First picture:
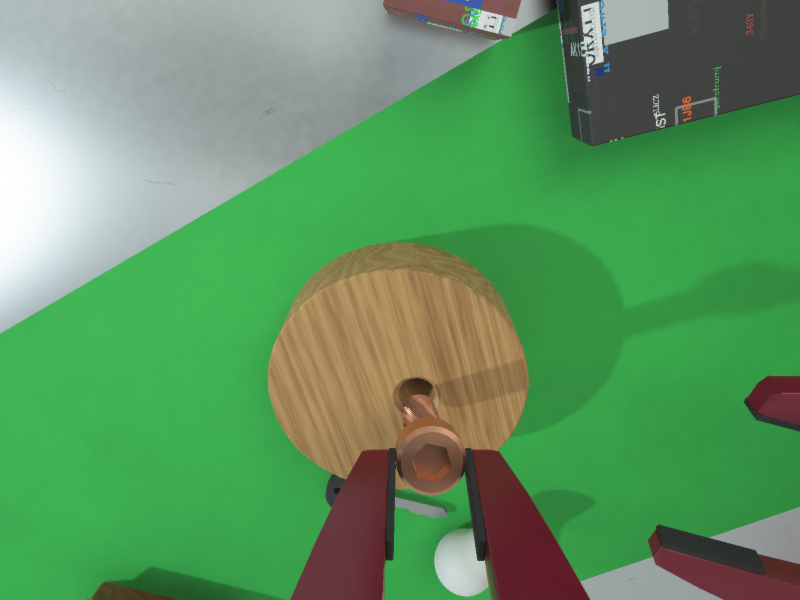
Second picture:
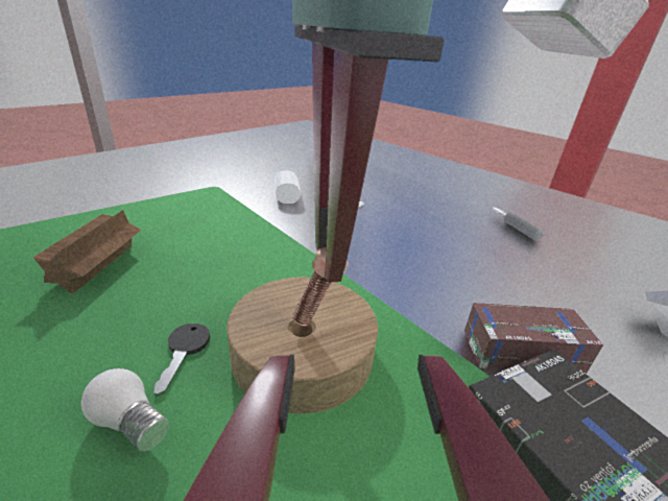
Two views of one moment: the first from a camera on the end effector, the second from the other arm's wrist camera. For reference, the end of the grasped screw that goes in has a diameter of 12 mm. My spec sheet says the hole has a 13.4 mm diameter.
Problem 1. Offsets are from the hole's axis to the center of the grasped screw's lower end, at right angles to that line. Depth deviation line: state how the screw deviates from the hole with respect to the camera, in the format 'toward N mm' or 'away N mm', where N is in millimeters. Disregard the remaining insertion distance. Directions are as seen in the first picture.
away 0.9 mm
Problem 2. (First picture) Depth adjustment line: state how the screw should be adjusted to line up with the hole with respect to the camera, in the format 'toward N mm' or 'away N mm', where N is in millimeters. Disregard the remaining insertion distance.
toward 0.9 mm
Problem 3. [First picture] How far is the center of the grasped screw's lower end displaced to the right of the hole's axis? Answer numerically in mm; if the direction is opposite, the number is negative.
0.4
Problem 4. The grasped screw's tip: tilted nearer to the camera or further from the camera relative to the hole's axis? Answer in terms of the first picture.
Further
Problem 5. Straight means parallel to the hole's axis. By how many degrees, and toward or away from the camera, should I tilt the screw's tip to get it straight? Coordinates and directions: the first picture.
20 degrees, toward the camera.
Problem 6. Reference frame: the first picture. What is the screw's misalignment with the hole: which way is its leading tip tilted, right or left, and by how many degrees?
Left, 4 degrees
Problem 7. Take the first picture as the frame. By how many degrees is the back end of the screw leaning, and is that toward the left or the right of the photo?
4°, toward the right.
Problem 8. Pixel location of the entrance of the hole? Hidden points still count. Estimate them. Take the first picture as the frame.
(416, 396)
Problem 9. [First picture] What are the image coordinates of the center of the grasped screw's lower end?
(418, 410)
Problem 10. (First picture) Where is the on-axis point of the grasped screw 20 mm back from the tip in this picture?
(423, 428)
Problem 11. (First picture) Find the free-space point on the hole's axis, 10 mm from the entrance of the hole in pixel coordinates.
(417, 413)
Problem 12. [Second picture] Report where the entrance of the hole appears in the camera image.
(301, 327)
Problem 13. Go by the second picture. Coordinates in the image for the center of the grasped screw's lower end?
(300, 319)
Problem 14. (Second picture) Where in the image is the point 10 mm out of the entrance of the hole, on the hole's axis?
(302, 314)
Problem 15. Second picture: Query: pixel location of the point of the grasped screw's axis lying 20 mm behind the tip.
(313, 294)
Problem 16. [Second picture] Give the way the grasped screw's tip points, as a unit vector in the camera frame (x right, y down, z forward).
[-0.41, 0.79, 0.45]
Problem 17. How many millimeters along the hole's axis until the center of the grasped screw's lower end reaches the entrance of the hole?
6.8 mm
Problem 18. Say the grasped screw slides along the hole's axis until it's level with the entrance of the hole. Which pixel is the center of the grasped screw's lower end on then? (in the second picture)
(300, 327)
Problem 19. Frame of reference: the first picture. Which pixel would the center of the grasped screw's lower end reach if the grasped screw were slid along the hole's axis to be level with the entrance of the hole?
(418, 398)
